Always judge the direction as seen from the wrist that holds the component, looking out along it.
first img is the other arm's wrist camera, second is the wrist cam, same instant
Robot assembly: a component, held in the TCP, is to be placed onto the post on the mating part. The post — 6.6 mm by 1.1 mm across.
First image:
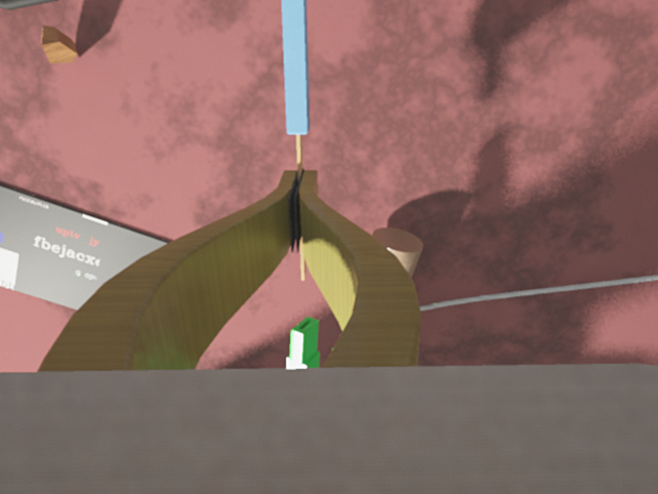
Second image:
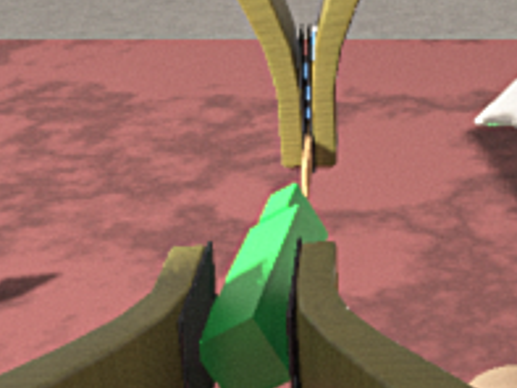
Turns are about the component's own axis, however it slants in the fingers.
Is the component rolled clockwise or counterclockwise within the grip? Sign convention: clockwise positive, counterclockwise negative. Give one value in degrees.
-28
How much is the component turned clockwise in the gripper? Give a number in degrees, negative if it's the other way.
-28
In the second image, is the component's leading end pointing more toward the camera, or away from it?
Away
